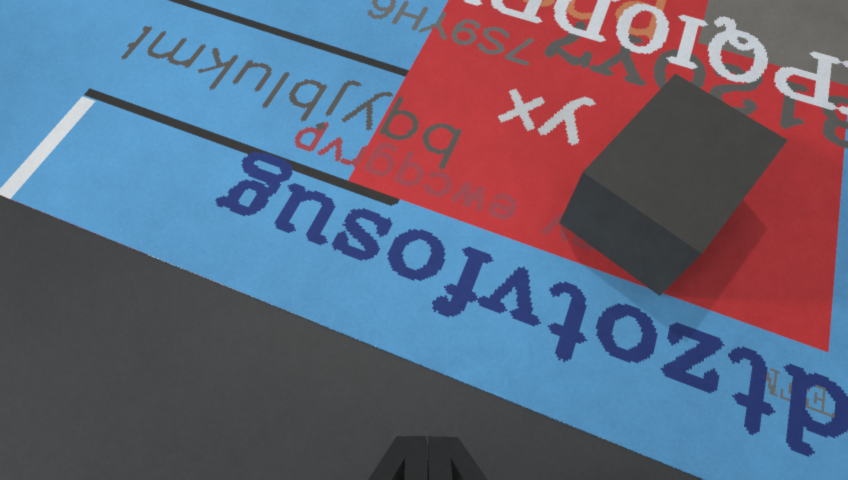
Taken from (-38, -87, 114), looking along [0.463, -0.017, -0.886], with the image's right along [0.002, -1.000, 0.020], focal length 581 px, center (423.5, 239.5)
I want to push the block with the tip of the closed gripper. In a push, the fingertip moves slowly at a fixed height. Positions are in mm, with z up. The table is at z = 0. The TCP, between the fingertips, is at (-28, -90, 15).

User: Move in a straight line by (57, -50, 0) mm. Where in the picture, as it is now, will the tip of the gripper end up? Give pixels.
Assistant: (667, 179)

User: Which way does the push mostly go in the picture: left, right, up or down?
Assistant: up

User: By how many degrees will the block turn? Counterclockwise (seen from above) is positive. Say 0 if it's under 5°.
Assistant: 0

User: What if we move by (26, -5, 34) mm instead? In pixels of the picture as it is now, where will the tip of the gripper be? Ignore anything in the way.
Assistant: (468, 227)
